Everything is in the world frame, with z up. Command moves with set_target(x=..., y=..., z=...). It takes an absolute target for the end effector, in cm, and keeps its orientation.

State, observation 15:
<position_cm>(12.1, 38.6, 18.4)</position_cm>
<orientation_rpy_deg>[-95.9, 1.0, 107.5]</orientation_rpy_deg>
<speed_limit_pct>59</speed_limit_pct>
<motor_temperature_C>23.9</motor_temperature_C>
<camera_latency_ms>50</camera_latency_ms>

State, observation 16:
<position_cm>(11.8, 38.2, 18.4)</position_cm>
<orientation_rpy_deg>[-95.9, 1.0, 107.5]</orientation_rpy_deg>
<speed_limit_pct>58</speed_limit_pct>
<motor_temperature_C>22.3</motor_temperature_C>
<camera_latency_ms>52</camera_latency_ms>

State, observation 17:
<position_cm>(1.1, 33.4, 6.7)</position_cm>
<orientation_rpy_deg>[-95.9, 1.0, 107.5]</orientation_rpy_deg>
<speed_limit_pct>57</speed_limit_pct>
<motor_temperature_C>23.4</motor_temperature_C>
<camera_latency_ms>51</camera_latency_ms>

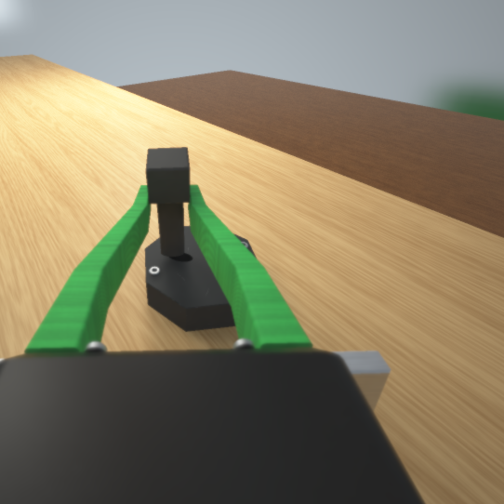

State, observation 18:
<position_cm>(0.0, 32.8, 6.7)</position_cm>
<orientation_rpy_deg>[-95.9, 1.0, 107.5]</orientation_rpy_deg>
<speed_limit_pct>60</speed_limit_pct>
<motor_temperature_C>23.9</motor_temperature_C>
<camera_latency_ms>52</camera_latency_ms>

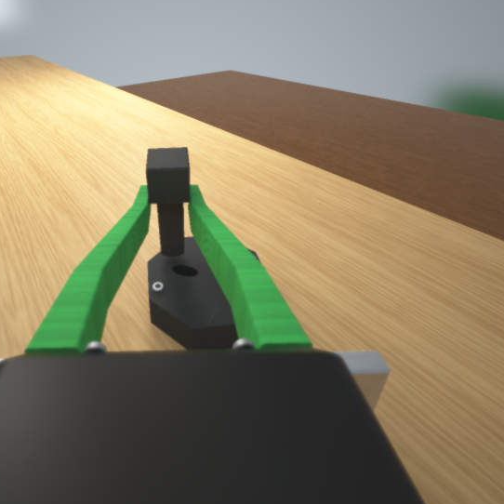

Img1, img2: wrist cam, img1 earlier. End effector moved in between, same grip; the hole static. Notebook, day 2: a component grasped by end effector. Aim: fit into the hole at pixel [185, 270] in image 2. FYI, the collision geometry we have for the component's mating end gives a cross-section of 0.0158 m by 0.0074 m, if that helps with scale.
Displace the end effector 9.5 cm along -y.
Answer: set_target(x=0.0, y=23.3, z=6.7)

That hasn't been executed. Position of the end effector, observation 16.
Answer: (11.8, 38.2, 18.4)
